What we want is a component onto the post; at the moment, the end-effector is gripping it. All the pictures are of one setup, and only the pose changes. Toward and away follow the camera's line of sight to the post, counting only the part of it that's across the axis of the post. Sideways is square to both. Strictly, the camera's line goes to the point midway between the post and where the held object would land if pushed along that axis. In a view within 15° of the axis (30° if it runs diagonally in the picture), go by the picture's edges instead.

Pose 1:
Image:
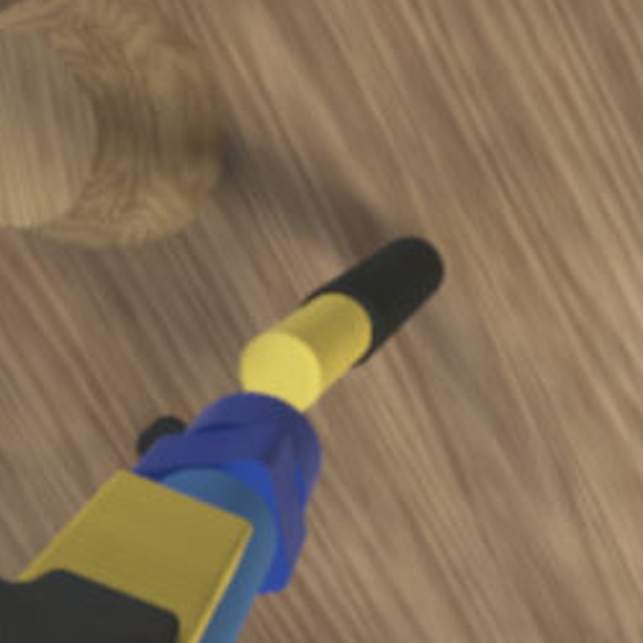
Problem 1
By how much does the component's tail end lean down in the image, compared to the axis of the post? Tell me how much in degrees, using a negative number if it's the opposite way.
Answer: 1
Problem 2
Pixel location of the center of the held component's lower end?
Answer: (254, 454)
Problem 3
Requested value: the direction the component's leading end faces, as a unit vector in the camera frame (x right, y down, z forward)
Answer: [0.02, -0.28, 0.96]

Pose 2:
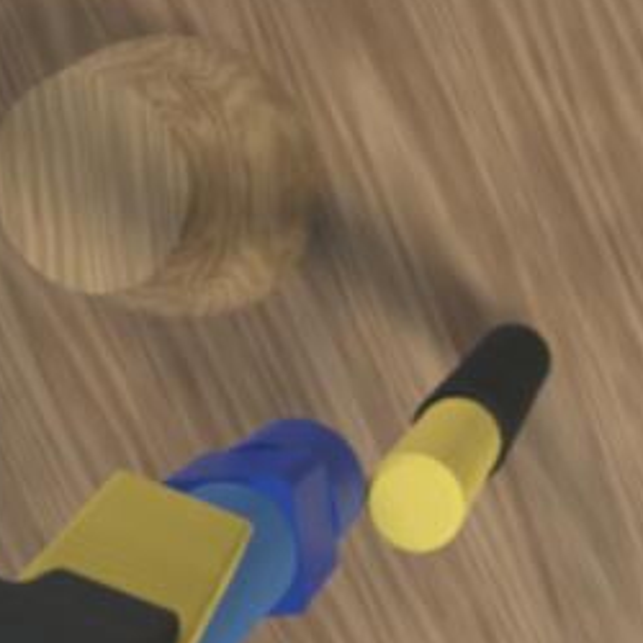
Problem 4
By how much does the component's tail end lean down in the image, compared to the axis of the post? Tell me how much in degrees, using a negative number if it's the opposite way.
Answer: 0
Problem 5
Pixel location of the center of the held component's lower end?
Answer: (300, 482)
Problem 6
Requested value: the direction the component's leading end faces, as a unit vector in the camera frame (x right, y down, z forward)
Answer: [0.18, -0.19, 0.97]

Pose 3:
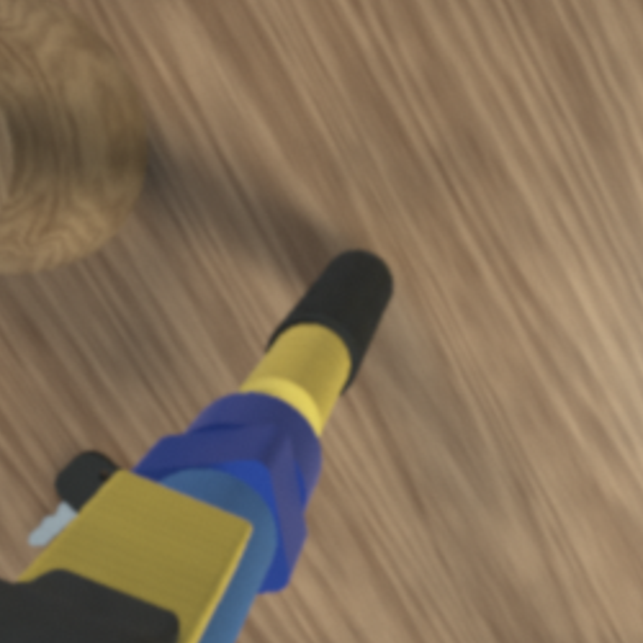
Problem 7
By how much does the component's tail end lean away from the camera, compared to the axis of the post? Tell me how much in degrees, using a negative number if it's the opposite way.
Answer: 0
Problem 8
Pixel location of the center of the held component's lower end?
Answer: (254, 454)
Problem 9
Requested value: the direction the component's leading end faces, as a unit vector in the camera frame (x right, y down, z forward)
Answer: [0.02, -0.28, 0.96]

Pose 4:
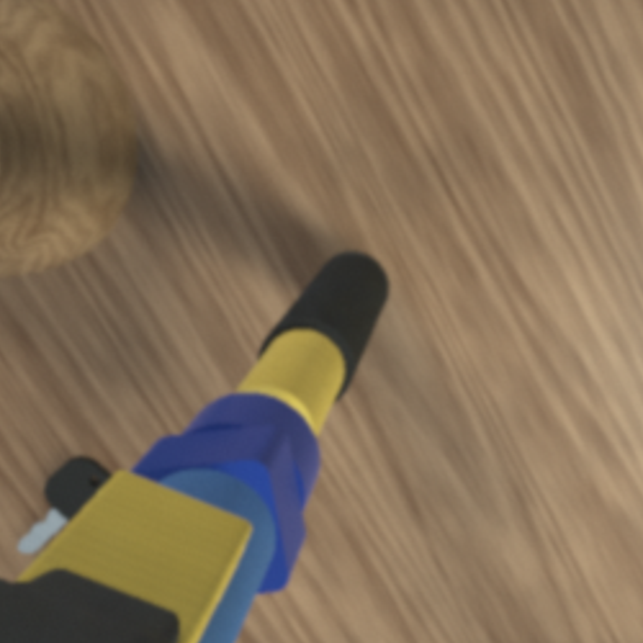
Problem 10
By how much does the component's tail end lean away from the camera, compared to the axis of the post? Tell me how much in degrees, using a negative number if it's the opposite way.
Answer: 0
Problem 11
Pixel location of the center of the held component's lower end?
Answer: (253, 455)
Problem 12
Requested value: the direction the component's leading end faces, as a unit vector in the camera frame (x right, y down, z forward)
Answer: [0.01, -0.28, 0.96]

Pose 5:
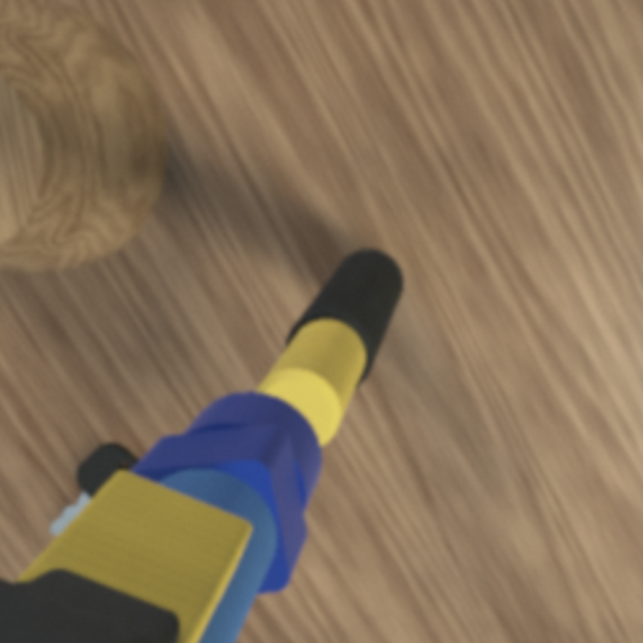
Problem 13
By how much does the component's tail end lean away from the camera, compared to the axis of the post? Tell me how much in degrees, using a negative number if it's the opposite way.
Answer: 0
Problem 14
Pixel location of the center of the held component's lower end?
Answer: (254, 454)
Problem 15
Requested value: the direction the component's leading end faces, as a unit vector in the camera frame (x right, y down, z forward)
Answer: [0.02, -0.28, 0.96]

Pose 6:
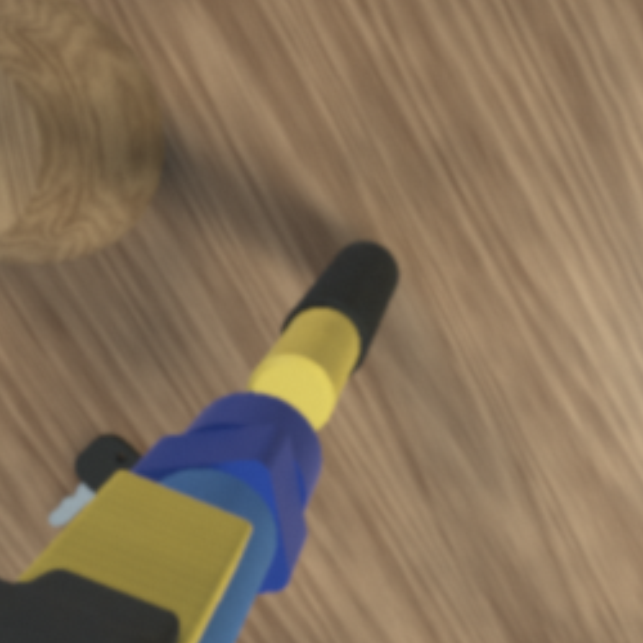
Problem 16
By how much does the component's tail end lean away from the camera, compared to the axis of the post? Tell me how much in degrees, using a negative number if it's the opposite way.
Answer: 0
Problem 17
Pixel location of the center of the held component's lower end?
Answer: (254, 454)
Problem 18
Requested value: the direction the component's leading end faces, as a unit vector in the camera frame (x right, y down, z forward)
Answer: [0.02, -0.28, 0.96]
